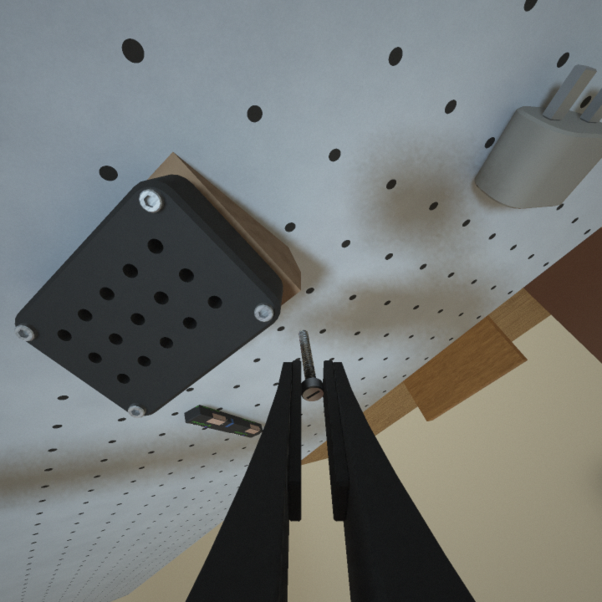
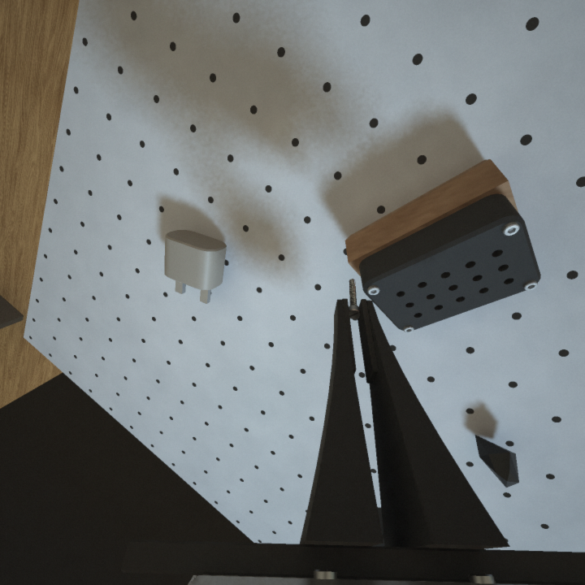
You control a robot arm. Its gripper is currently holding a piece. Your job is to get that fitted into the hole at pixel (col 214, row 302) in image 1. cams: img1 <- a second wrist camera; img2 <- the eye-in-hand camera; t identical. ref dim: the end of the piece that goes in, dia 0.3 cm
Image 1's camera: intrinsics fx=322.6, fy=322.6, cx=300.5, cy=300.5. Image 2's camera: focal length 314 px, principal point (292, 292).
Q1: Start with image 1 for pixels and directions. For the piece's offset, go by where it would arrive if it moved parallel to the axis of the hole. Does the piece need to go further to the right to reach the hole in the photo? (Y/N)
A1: N
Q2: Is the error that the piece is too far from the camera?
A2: Yes
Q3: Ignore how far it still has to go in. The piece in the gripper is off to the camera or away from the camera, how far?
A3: Away from the camera, 2.9 mm.
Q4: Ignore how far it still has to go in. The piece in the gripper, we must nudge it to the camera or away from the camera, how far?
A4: To the camera, 2.9 mm.
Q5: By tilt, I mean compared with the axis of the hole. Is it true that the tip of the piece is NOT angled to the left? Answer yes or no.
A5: no
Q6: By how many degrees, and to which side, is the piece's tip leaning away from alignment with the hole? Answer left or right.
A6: 8 degrees, left
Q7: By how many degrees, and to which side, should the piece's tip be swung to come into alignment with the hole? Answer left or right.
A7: 8 degrees, right
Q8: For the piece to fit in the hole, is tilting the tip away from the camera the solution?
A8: Yes
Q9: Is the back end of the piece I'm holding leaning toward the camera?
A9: No.
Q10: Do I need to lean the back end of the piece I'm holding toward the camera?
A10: Yes.
